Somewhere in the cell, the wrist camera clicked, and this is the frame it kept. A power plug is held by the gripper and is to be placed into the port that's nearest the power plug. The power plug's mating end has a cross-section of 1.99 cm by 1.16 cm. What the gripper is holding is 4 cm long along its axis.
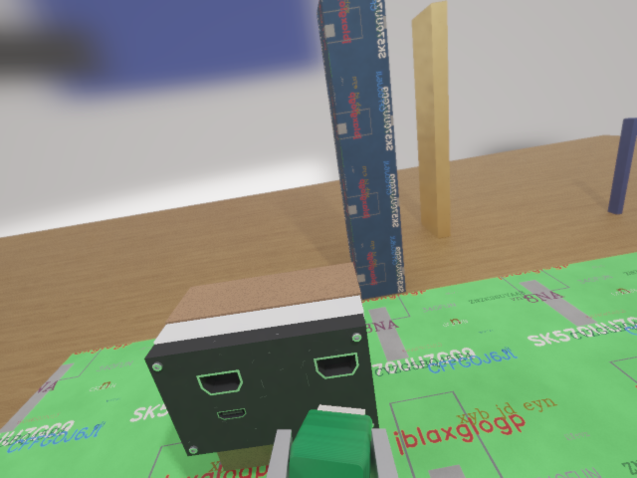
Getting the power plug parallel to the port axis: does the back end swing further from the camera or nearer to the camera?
Further
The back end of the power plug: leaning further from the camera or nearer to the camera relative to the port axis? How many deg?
Nearer, 26°
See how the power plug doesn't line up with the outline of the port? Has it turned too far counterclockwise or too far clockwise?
clockwise
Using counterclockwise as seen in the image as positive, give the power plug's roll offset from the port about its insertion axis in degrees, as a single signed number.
-8
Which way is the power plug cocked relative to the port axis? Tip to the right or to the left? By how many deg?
Right, 10°
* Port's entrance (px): (337, 366)
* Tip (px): (341, 420)
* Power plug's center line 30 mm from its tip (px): (330, 464)
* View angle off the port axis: 43°
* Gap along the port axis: 31.0 mm
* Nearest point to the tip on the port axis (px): (342, 419)
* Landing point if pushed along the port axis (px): (337, 367)
